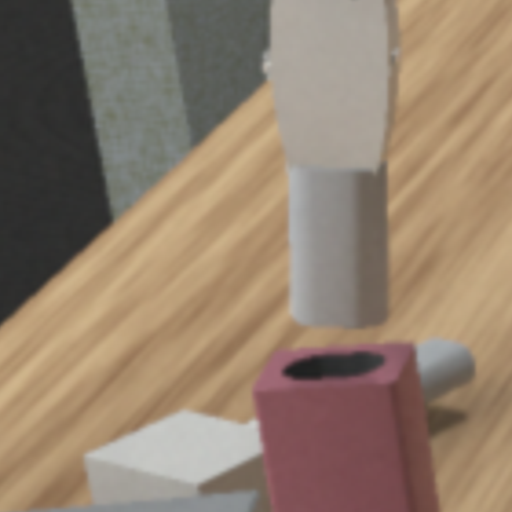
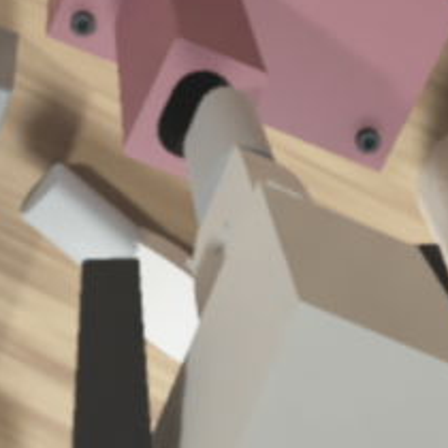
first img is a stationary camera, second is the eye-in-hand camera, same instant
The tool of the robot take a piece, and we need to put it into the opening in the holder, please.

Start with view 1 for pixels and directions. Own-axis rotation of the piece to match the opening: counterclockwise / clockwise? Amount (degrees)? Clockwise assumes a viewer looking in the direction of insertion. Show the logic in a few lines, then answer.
Across its leading end, its midline runs from (295, 316) to (386, 320)
Matched to the opening, that would run from (295, 316) to (386, 321)
So it's rolled about 1° counterclockwise
Answer: 1° clockwise

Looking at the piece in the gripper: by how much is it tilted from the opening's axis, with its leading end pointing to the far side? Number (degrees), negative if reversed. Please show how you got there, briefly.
If it were straight, the piece would be seen about 71° from end-on
It's seen about 73° from end-on
Its tail end leans 73 - 71 = 2° to the far side, so its leading end points to the near side
Answer: -2

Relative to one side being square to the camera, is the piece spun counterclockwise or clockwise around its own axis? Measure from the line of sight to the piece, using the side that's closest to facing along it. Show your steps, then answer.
Across its leading end, its midline runs from (295, 316) to (386, 320)
Square to the camera, that would run from (294, 319) to (387, 318)
So it's rolled about 12° clockwise
Answer: Clockwise

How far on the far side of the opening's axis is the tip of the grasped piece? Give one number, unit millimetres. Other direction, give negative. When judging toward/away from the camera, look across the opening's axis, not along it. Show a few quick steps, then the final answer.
View 1: leading end at (340, 318), opening at (334, 365)
View 2: leading end at (220, 130), opening at (195, 114)
Let g be the gap along the axis, d the offset away from view 1's camera, and s the offset to the right in view 1
s ≈ 2.0 mm
In view 1 it looks 6.4 mm out along the axis: 0.94 g + 0.35 d = 6.4
In view 2 it looks 3.1 mm across the axis (right is positive): -0.94 d + 0.33 s = 3.1
Solving: g = 7.8 mm, d = -2.6 mm
Answer: -2.6

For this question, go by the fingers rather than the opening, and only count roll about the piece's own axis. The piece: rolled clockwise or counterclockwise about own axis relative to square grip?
Clockwise

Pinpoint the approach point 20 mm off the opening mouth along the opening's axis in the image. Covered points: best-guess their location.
(312, 233)

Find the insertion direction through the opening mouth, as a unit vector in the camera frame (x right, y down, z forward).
[0.12, 0.92, 0.38]

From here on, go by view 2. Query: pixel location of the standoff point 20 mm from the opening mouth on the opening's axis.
(210, 187)

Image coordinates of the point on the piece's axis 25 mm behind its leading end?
(241, 206)

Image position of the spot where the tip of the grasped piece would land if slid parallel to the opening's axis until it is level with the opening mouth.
(214, 104)

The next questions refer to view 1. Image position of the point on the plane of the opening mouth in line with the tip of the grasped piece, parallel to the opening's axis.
(349, 369)
